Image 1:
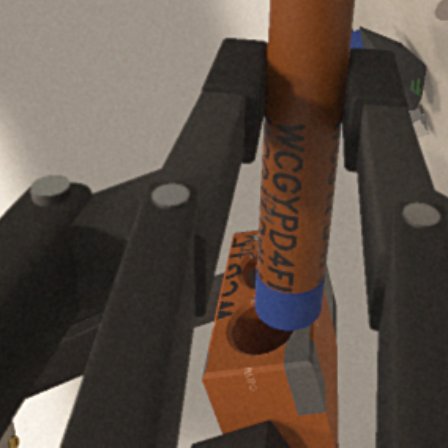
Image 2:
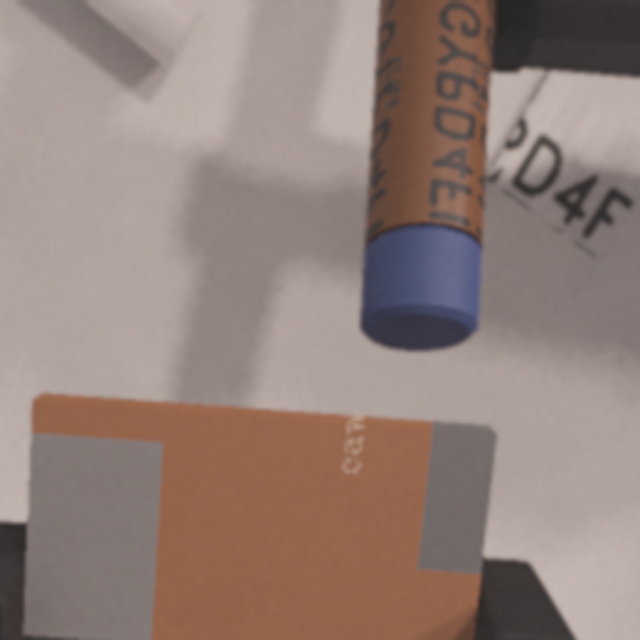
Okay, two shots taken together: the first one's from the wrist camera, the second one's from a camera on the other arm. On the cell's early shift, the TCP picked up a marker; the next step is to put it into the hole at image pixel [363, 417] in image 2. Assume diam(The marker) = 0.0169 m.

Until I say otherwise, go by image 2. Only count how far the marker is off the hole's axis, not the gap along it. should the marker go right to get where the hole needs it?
no

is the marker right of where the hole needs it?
yes

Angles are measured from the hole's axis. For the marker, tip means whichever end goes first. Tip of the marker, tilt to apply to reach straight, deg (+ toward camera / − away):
-15°

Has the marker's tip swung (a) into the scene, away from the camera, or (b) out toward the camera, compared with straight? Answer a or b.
b

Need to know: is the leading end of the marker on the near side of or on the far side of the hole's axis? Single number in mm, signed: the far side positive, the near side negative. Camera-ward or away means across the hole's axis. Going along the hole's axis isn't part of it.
11.1

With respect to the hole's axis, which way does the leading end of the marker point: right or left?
Right

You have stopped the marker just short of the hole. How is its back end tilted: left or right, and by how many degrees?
Left, 2°
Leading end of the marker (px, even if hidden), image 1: [288, 306]
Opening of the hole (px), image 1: [262, 323]
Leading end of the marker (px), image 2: [417, 334]
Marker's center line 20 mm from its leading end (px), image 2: [425, 200]
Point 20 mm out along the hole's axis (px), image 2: [378, 263]
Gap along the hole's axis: 12.4 mm
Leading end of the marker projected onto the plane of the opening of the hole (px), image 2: [408, 421]
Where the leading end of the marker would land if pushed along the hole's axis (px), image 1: [298, 342]

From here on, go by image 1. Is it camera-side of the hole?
Yes.

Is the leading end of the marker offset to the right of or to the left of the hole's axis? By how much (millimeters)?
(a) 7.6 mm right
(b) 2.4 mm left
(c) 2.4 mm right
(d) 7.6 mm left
a
